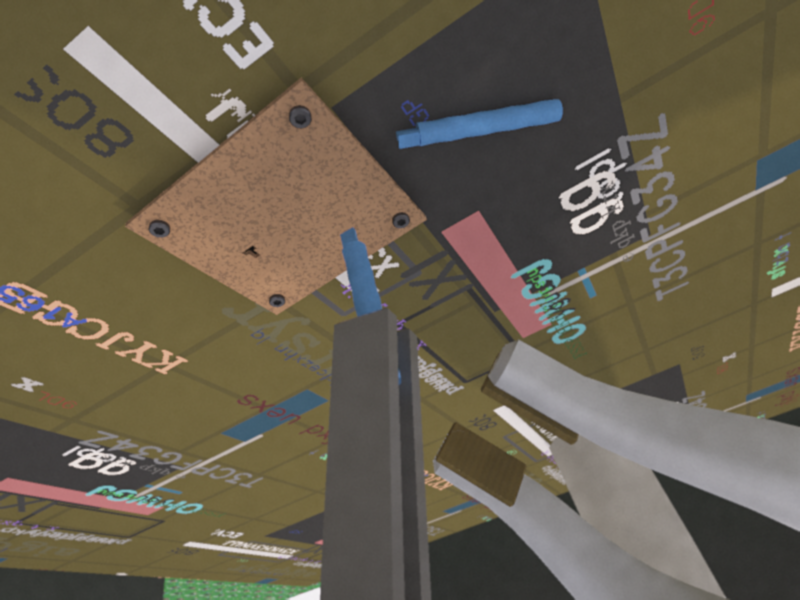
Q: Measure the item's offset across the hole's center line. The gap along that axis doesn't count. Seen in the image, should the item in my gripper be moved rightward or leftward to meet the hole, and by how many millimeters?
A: Leftward, 24.6 mm

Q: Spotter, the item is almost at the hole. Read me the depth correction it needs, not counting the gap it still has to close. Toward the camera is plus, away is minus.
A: -19.6 mm

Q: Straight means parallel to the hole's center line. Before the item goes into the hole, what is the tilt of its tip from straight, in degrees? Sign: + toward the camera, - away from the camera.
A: -2°
